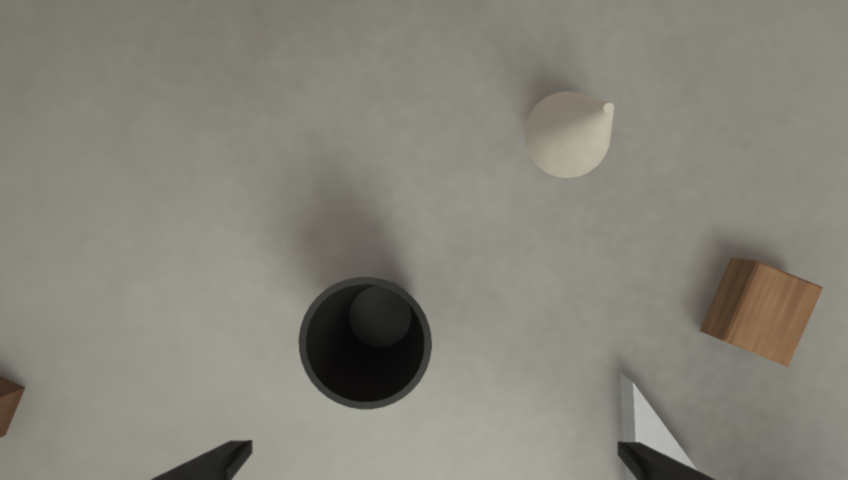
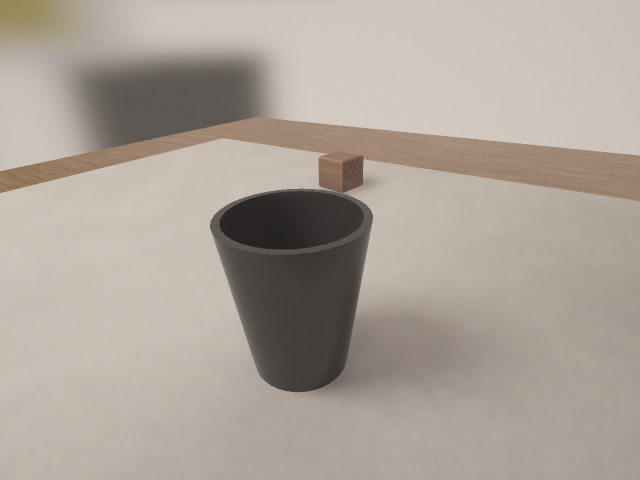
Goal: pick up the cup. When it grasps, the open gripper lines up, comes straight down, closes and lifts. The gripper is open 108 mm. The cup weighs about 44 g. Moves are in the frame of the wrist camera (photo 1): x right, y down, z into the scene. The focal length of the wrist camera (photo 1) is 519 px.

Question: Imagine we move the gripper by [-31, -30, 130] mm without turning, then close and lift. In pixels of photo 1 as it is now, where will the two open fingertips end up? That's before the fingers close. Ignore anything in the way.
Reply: [274, 297] and [471, 297]

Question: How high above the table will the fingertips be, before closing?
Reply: 41 mm

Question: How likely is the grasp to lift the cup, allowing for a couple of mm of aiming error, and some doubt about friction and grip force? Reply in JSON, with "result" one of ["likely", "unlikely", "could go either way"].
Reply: {"result": "likely"}

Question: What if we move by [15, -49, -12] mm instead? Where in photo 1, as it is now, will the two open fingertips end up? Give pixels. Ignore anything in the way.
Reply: [294, 286] and [691, 286]

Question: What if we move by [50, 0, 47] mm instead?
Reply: [420, 398] and [700, 399]

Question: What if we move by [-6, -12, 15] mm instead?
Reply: [250, 392] and [581, 393]

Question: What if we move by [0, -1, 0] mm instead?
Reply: [252, 442] and [617, 444]

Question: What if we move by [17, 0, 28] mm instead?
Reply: [328, 414] and [636, 415]
